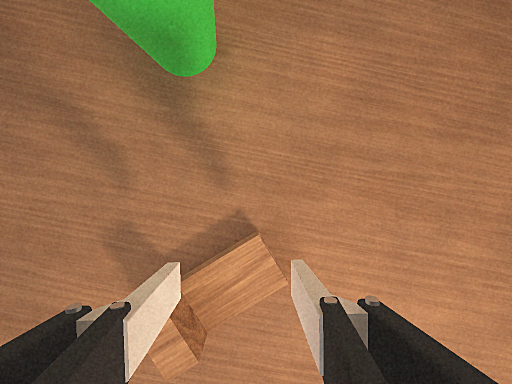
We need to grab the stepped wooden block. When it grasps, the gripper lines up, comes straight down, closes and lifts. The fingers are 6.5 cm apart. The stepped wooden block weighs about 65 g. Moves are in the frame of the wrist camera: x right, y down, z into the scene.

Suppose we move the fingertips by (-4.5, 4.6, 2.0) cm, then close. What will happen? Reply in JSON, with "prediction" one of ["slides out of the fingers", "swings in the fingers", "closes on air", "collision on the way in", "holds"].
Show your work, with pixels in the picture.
Open fingertips: (123, 337) and (220, 334)
Their height above the table: 3.8 cm
Way in: clear.
The fingers overlap it by 0.9 cm from their tips.
Width at the pads: 3.4 cm
Once gripped, the pads press on it head-on.
Weight: about 65 g
Center of mass: (208, 298), 2.6 cm horizontally from the middle of where it's gripped
The pads can hold that.
Answer: {"prediction": "holds"}

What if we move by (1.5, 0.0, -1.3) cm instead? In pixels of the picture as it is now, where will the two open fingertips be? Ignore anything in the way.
(199, 290) and (321, 287)

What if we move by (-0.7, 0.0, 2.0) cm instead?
(180, 268) and (276, 266)

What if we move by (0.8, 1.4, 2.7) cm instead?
(204, 285) and (296, 283)

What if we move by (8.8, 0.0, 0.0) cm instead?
(331, 280) and (440, 278)

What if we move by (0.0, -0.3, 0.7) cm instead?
(184, 271) and (289, 269)

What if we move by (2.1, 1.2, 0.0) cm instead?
(216, 300) and (327, 298)
